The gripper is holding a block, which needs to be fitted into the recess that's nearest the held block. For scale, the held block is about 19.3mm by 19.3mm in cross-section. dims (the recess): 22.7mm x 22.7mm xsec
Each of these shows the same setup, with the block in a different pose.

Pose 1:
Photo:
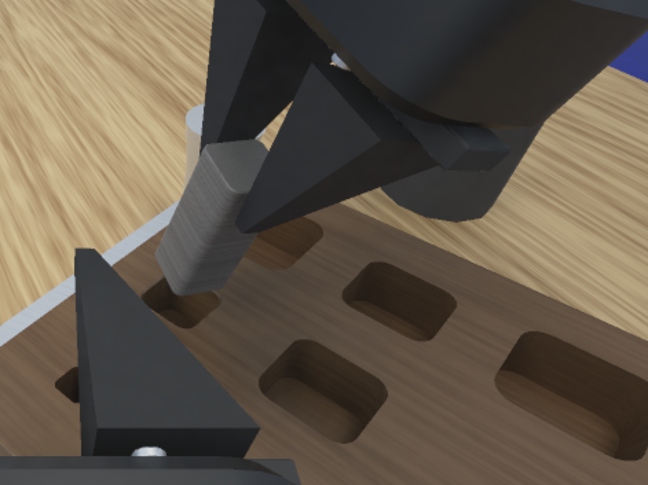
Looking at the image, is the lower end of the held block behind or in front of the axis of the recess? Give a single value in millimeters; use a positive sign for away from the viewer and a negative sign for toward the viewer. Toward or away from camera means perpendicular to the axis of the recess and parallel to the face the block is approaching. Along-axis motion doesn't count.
-6.0
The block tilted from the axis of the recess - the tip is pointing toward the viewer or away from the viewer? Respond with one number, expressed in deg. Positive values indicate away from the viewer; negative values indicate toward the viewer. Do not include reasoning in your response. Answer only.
6
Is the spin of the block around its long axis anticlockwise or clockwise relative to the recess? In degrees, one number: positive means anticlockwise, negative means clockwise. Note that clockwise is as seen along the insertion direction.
-26
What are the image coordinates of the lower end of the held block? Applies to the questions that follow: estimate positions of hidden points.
(188, 270)

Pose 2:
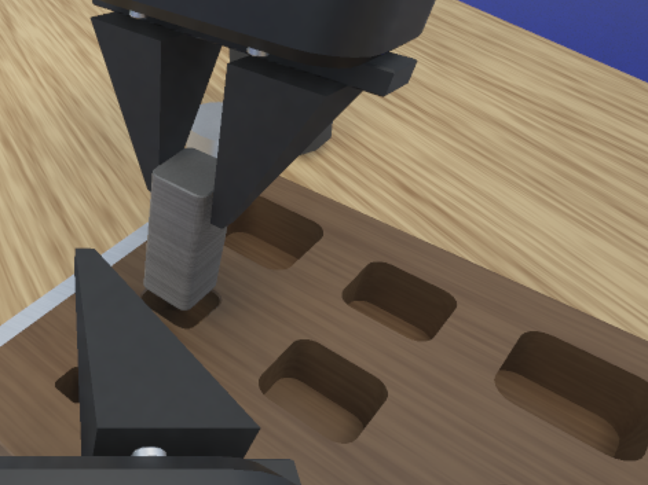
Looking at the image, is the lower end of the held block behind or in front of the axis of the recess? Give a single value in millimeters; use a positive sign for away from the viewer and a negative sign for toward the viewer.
-3.8
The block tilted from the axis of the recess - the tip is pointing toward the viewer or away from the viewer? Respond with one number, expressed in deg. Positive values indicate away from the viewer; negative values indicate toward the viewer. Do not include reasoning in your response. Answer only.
2
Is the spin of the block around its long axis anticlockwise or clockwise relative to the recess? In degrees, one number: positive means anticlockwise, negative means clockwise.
0
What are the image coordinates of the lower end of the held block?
(179, 284)

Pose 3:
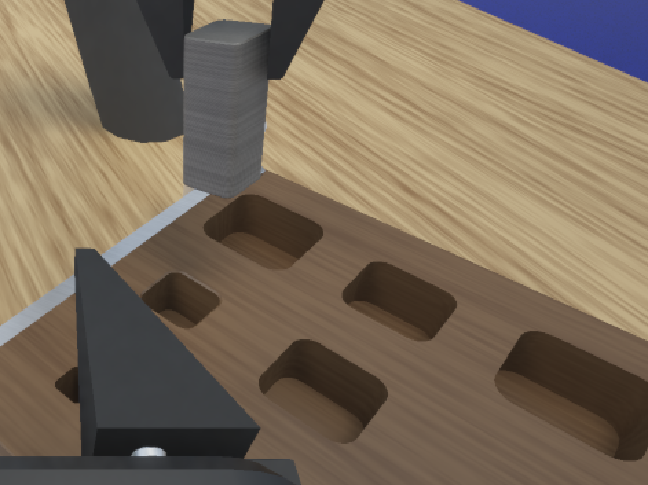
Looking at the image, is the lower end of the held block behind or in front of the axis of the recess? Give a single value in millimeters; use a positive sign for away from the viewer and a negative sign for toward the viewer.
14.8
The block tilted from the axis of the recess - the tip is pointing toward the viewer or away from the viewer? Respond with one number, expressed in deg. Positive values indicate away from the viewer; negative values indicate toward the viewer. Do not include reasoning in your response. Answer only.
-5
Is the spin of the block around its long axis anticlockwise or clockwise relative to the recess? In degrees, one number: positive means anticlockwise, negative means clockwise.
-1
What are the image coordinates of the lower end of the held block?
(221, 180)

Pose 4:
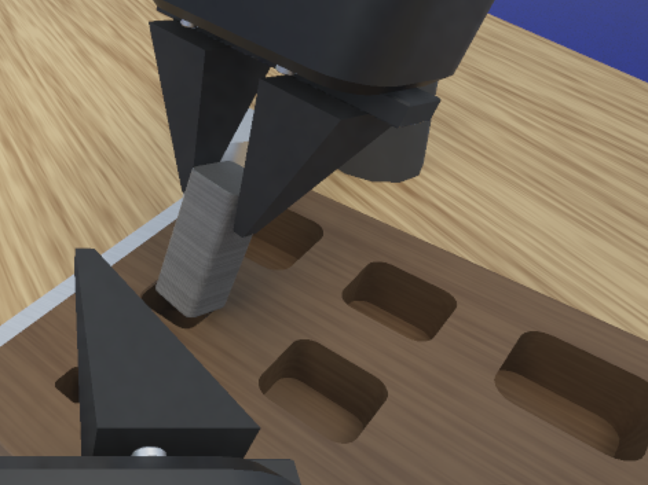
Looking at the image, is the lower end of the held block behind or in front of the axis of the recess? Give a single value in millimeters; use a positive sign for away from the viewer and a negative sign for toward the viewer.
-1.5
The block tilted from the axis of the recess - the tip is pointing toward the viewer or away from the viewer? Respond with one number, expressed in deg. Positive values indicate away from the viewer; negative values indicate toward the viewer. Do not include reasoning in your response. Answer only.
-10
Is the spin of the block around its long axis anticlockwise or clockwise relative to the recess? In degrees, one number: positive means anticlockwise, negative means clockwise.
-12
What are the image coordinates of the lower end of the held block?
(189, 297)

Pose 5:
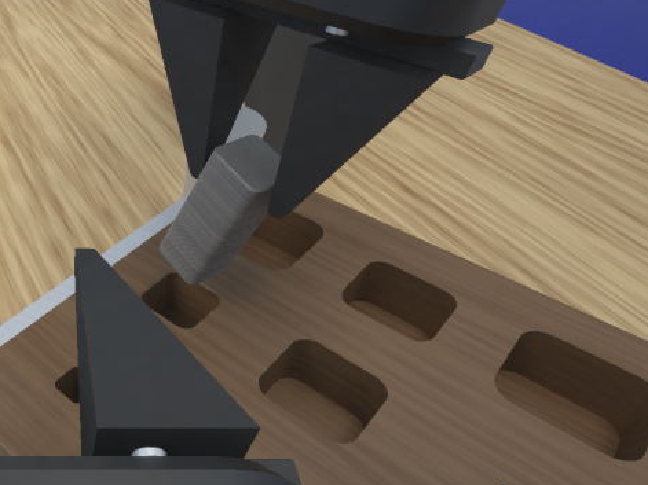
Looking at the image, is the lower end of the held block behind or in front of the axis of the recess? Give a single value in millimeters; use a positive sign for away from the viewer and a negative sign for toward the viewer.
6.5
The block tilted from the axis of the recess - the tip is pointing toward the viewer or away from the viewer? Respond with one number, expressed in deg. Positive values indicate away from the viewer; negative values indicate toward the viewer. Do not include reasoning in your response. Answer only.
7
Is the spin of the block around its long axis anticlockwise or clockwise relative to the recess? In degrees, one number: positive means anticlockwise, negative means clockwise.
-10
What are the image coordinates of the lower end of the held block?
(192, 257)

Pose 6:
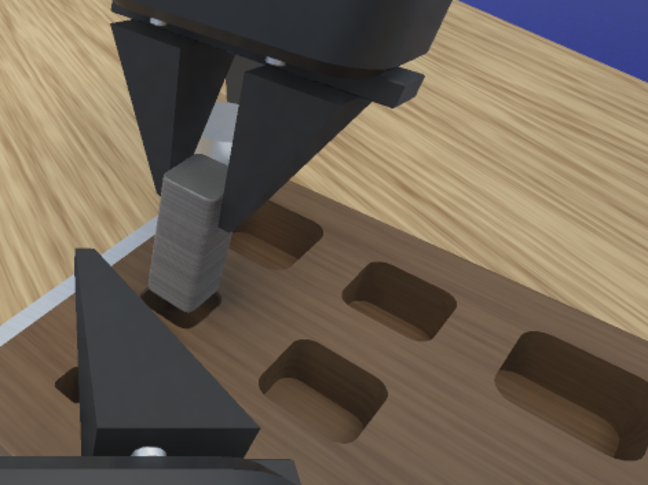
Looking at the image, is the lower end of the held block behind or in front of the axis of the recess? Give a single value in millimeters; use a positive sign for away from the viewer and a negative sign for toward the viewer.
0.0
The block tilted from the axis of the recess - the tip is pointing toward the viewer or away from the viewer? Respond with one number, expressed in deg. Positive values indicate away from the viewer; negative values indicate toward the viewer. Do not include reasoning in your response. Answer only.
0
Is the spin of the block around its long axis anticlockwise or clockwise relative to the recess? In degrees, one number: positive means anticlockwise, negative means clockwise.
0
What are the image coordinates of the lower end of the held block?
(182, 287)
